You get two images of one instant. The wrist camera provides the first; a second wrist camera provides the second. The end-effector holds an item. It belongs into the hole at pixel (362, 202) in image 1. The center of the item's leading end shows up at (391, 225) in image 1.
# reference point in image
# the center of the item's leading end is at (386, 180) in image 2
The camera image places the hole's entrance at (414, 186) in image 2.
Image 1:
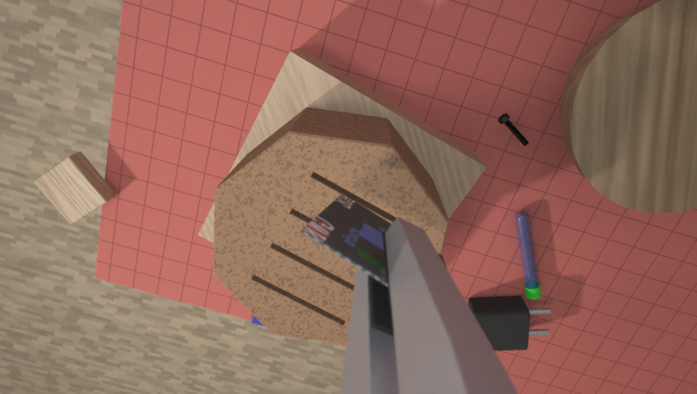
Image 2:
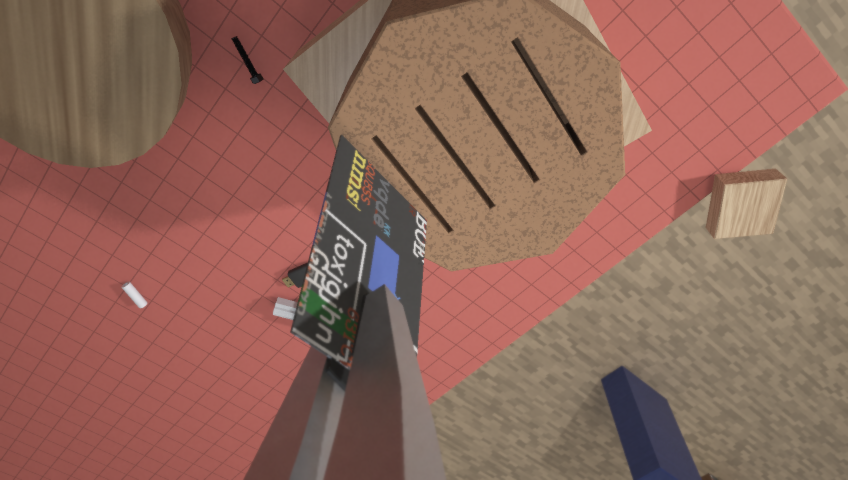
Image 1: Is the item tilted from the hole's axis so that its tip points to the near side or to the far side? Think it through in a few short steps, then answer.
If it were straight, the item would be seen about 25° from end-on
It's seen about 11° from end-on
Its tail end leans 25 - 11 = 14° to the near side, so its tip points to the far side
Answer: far side
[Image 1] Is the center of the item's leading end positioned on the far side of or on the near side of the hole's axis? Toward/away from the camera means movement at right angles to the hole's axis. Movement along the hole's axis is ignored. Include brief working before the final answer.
Image 1: tip at (391, 225), hole at (362, 202)
Image 2: tip at (386, 180), hole at (414, 186)
Let g be the gap along the axis, d the offset away from image 1's camera, and s the offset to the right in image 1
s ≈ 13.5 mm
In image 1 it looks 9.8 mm out along the axis: 0.38 g + 0.92 d - 0.07 s = 9.8
In image 2 it looks -1.7 mm out along the axis: 0.47 g - 0.84 d - 0.26 s = -1.7
Solving: g = 14.2 mm, d = 5.8 mm
Answer: far side
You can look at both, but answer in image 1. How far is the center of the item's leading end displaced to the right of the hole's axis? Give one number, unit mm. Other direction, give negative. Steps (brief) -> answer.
Tip at (391, 225), hole at (362, 202)
Gap along the axis ≈ 14.5 mm
Pushed straight in, it lands at (390, 212)
Its miss has a component of 27.6 px right
Scale that way ≈ 2.05 px/mm
Offset = 27.6 / 2.05 = 13.5 mm
Answer: 13.5
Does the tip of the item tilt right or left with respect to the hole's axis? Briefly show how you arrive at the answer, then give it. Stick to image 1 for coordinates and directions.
Tip at (391, 225)
50 mm back along its center line: (388, 251)
If it were straight, that would be at (397, 283)
The difference has a component of 8.7 px left
At about 2.83 px/mm, that's 8.7 / 2.83 = 3.1 mm
Its tail end leans asin(3.1 / 50) = 4° that way, so its tip points right
Answer: right
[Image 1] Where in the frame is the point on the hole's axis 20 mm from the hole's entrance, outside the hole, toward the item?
(361, 219)
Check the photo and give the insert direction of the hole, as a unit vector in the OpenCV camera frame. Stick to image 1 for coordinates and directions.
[0.05, -0.36, 0.93]
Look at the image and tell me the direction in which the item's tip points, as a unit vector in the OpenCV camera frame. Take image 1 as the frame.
[0.12, -0.12, 0.99]
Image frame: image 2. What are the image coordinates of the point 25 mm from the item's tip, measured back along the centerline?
(379, 225)
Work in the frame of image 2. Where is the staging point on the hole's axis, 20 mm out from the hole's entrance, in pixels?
(412, 210)
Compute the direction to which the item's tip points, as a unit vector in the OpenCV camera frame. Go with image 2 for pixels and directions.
[0.06, -0.74, 0.67]
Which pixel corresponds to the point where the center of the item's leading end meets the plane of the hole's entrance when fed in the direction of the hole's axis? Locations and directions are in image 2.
(389, 164)
